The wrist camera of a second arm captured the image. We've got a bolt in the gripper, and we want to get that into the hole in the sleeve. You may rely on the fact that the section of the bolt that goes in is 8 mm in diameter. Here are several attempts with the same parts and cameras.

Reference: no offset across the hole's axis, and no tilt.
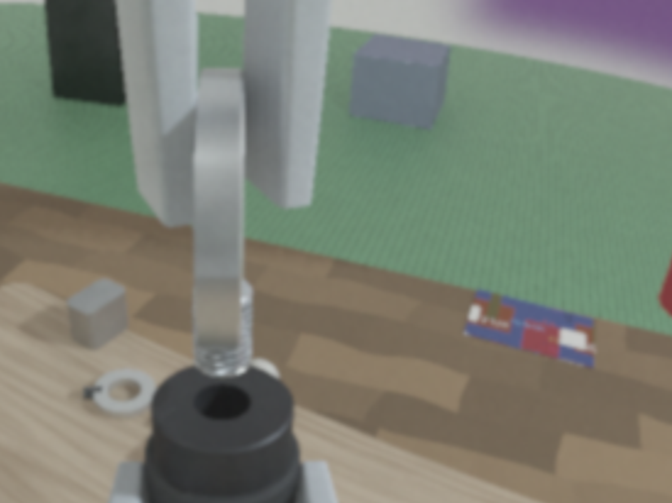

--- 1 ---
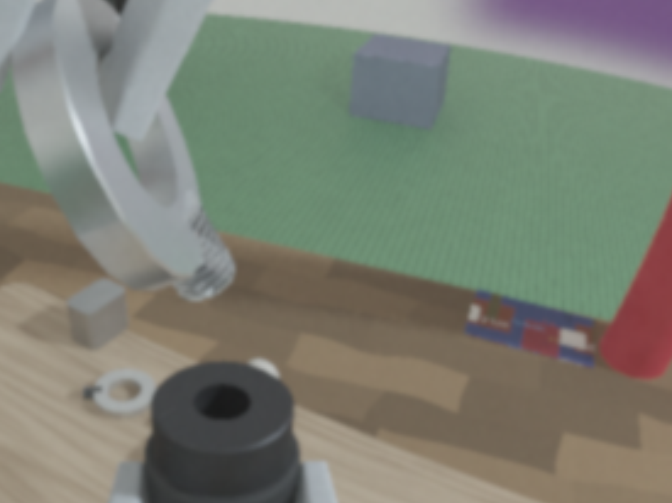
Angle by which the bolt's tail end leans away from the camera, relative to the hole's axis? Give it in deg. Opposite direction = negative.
-11.7
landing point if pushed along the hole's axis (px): (209, 408)
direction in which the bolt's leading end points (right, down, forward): [0.40, 0.72, 0.57]
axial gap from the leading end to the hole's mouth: 21 mm

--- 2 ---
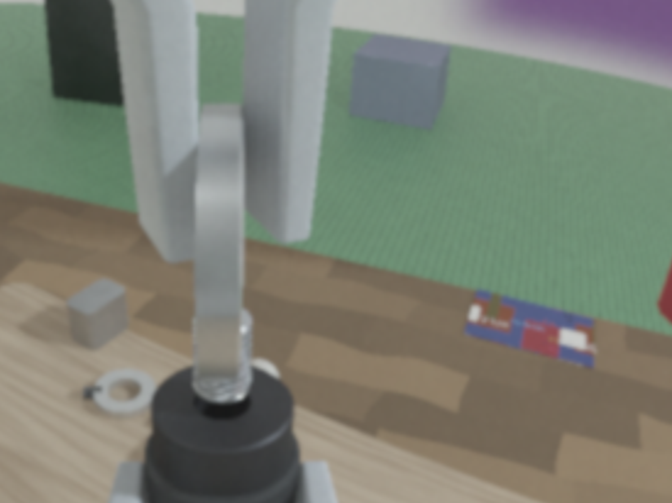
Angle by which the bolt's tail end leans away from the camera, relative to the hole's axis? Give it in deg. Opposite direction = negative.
-0.3
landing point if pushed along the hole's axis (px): (222, 401)
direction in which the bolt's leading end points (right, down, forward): [0.00, 0.89, 0.45]
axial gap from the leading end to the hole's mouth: 3 mm

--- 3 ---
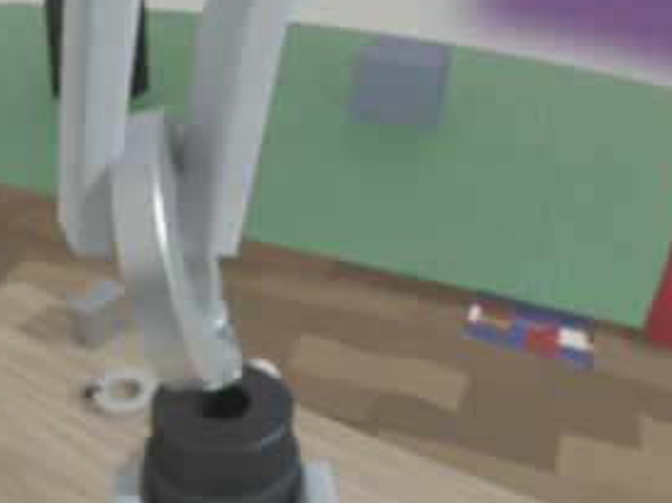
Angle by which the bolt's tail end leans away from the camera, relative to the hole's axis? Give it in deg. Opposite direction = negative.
-11.5
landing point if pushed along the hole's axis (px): (215, 391)
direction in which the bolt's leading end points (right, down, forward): [0.21, 0.77, 0.60]
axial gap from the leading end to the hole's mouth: 4 mm

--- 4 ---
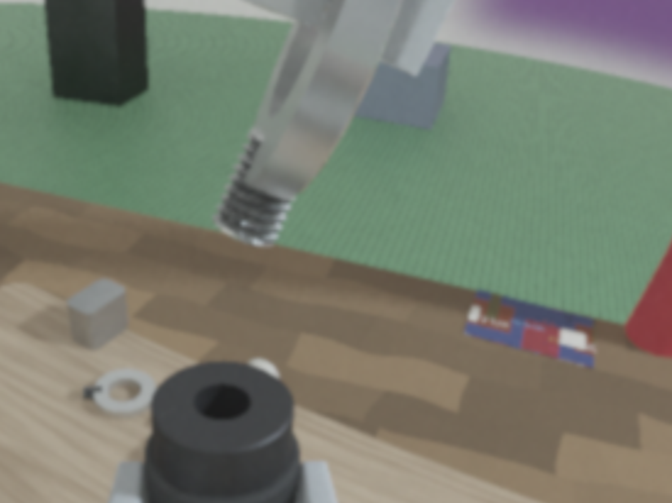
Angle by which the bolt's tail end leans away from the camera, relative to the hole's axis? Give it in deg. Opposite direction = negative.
8.1
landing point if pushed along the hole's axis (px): (239, 424)
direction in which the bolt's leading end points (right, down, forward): [-0.38, 0.88, 0.29]
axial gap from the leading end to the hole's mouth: 29 mm

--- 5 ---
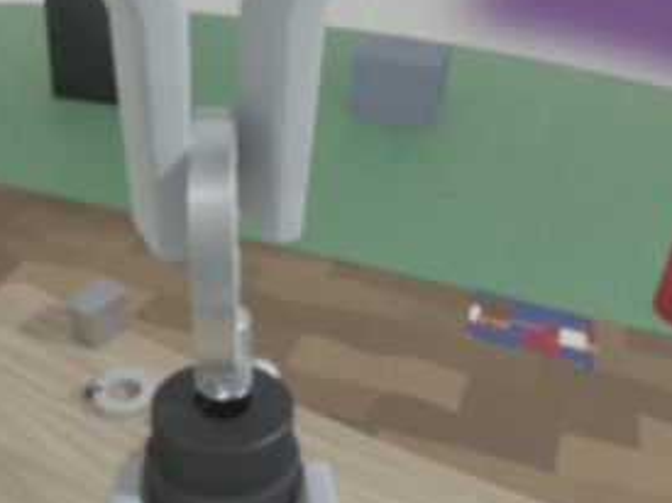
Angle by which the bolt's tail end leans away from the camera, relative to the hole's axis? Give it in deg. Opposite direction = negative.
1.4
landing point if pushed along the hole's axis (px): (224, 393)
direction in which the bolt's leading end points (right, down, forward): [0.03, 0.91, 0.42]
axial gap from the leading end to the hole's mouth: 2 mm

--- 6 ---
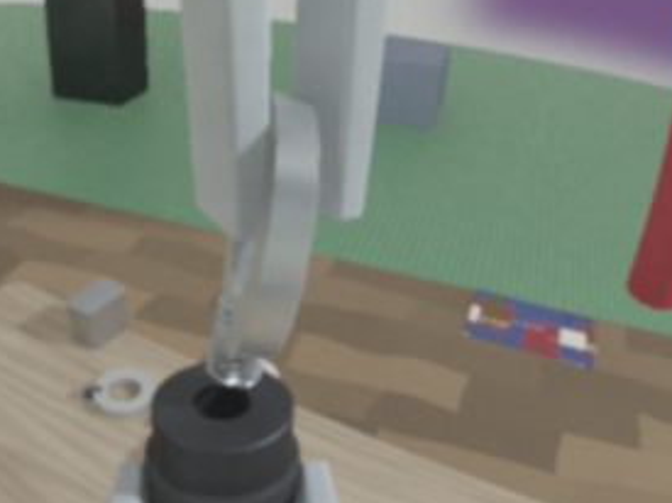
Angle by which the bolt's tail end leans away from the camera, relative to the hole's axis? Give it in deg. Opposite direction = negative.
3.8
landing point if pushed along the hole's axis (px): (233, 395)
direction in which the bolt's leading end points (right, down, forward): [-0.17, 0.91, 0.38]
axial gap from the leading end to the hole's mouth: 4 mm

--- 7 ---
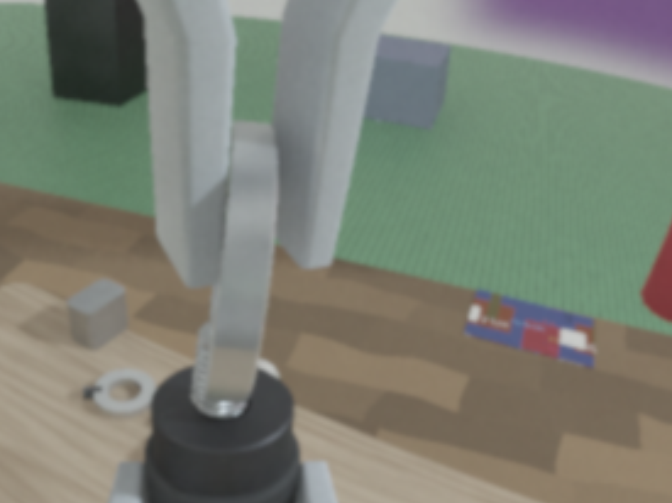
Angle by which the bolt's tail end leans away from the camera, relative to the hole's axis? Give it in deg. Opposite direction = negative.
-3.3
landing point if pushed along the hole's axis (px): (219, 407)
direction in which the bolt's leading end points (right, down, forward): [-0.10, 0.86, 0.49]
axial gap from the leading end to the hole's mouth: 1 mm
